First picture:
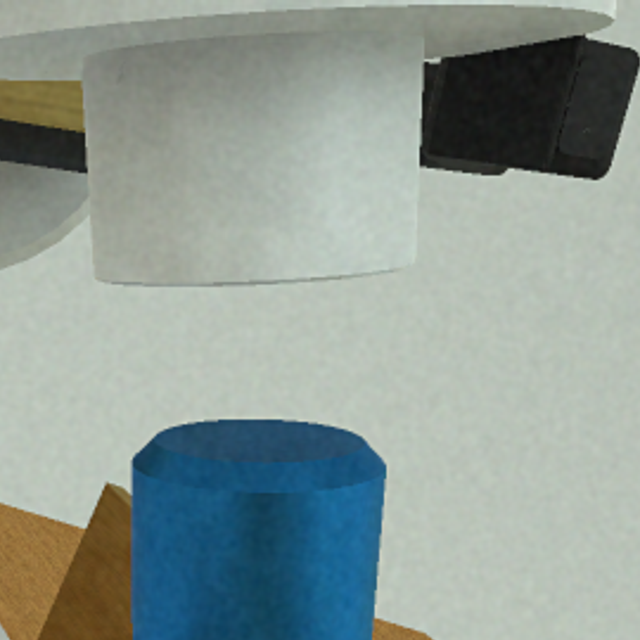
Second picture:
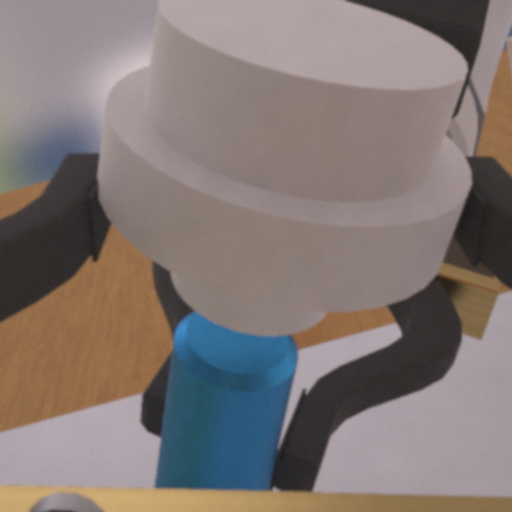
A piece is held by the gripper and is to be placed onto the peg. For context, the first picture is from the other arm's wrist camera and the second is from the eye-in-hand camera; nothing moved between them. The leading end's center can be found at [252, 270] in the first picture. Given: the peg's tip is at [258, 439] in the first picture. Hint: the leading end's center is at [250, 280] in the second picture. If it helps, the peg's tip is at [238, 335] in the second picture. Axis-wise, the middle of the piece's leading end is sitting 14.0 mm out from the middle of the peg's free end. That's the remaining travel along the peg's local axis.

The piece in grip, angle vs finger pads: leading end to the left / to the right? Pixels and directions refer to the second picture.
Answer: left
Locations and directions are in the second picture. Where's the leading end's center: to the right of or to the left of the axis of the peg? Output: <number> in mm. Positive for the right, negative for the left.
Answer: 0
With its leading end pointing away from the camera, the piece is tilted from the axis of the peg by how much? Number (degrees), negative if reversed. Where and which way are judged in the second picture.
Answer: +0.7
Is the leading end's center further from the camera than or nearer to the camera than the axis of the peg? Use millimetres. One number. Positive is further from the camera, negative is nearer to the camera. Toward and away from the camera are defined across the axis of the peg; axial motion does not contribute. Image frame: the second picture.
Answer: -2
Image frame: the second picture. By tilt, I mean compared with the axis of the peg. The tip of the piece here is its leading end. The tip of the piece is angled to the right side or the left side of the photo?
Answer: It is angled to the left side.
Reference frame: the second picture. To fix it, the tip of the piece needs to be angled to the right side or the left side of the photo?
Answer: It needs to be angled to the right side.
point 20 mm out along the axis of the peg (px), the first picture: [268, 195]
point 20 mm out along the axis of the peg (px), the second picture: [254, 242]
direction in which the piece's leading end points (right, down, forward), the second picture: [-0.17, 0.89, 0.42]
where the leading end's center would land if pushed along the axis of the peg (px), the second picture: [238, 345]
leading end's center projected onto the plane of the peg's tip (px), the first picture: [246, 433]
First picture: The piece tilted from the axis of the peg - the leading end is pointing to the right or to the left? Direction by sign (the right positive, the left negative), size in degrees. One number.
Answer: +2.8
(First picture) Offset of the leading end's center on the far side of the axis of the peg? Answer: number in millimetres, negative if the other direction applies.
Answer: +2
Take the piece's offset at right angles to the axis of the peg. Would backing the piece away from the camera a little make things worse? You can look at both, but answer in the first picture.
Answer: Yes
